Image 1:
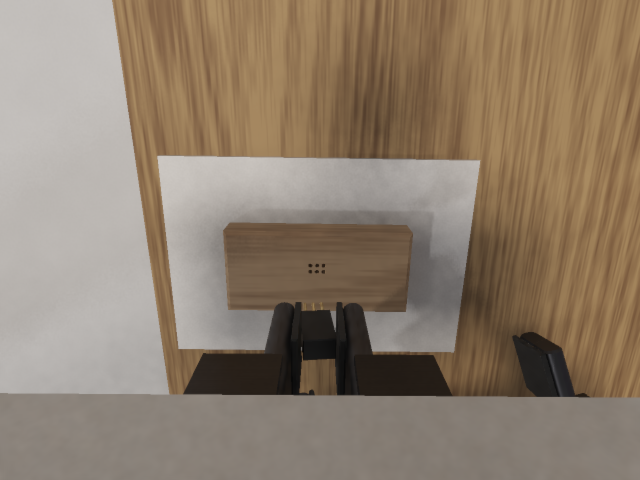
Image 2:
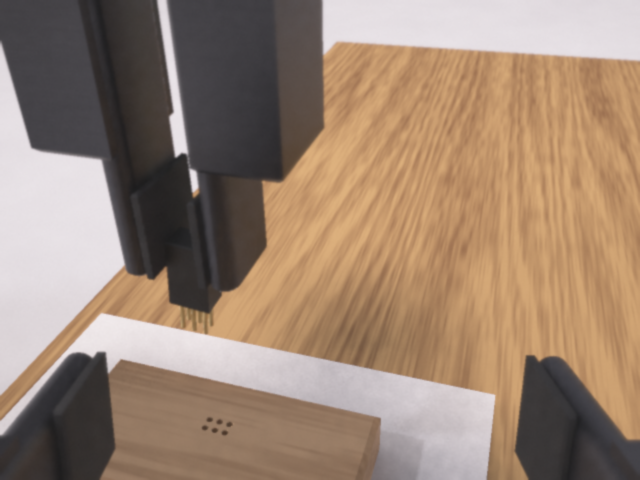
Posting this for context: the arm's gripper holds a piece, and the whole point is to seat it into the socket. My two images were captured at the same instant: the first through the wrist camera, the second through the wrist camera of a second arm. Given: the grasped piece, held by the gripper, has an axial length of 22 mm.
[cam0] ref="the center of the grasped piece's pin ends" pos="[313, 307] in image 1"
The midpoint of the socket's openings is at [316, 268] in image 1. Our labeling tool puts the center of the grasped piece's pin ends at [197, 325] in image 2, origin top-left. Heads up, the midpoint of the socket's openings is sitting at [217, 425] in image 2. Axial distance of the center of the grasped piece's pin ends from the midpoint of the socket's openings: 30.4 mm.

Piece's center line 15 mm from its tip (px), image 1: [317, 334]
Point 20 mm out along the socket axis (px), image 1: [316, 292]
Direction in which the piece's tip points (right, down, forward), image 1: [-0.10, -0.31, 0.95]
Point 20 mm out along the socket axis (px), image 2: [207, 363]
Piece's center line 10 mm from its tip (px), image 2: [195, 288]
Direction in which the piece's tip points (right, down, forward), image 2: [-0.07, 0.82, 0.57]
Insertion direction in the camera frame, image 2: [0.02, 0.84, 0.55]
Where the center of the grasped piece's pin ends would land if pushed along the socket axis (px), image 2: [213, 424]
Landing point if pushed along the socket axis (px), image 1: [314, 268]
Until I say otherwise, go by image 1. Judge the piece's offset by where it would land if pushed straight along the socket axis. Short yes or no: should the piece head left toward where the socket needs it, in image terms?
No
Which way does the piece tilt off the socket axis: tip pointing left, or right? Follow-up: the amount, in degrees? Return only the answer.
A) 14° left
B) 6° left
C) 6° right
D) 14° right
B
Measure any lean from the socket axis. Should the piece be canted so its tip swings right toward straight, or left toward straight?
Right
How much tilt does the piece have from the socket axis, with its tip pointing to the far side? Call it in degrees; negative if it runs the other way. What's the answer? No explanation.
0
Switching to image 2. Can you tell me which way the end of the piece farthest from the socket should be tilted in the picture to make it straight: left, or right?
Left
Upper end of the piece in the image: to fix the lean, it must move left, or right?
left
